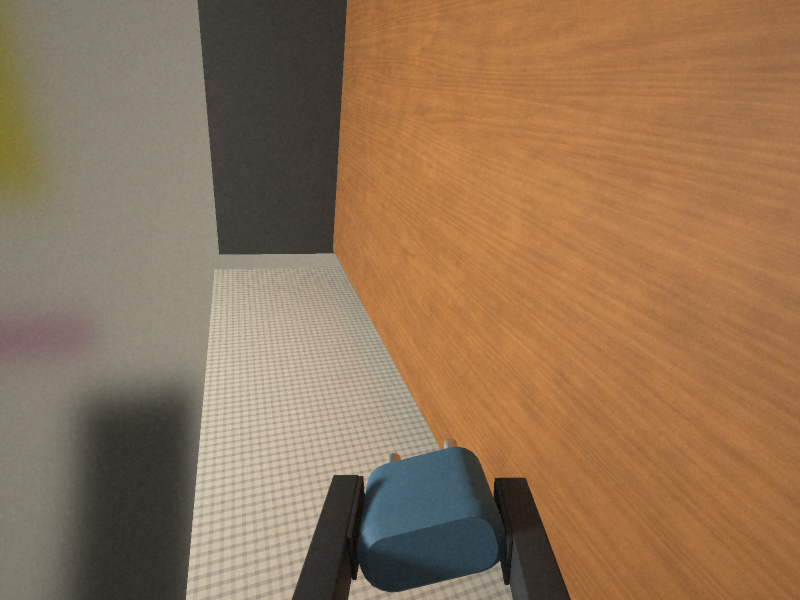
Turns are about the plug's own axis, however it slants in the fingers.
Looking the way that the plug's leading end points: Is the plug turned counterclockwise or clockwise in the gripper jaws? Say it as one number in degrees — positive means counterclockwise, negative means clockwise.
14
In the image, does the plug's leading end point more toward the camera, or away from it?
Away
